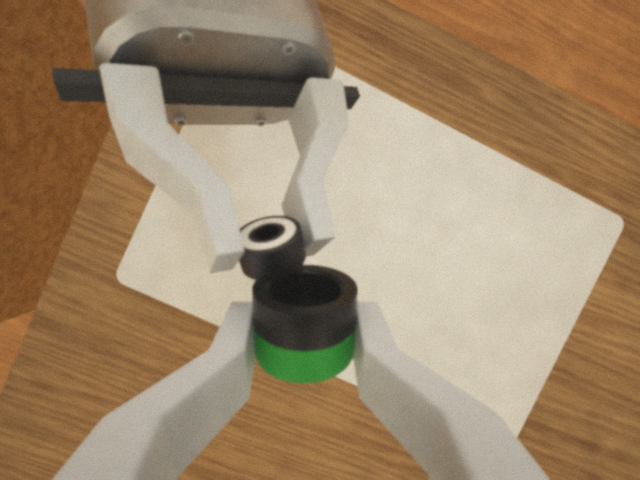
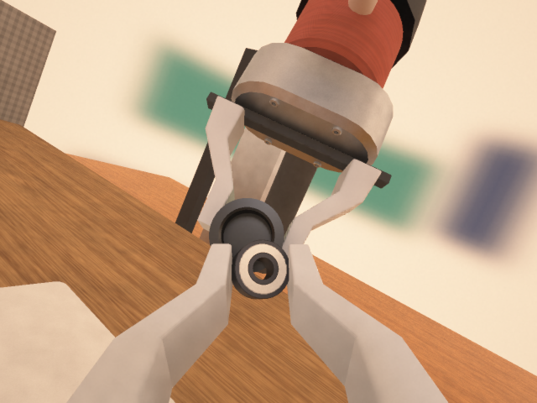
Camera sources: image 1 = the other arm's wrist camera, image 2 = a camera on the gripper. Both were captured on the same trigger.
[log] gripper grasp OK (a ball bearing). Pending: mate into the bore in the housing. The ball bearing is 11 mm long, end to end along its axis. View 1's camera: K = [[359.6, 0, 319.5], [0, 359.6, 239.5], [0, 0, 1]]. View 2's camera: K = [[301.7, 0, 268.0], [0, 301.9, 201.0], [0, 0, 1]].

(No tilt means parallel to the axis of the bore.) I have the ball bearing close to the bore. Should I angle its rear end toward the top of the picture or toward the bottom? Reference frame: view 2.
Bottom

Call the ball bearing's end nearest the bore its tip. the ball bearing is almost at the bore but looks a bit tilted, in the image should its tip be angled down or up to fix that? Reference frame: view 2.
its tip should be angled up.

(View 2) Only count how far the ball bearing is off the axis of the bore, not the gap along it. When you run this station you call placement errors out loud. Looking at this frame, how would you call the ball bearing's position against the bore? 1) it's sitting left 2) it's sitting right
2

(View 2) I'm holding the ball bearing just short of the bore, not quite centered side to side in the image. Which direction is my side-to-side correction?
Leftward.

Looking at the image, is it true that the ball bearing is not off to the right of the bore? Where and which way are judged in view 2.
No

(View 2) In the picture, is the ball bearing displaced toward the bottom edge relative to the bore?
Yes

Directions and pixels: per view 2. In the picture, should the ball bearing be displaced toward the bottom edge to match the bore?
No

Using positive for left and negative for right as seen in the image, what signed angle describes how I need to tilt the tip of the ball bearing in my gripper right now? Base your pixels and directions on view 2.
-13.9°

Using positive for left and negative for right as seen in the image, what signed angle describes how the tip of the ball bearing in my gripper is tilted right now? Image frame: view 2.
13.9°

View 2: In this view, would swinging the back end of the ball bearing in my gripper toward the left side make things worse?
No
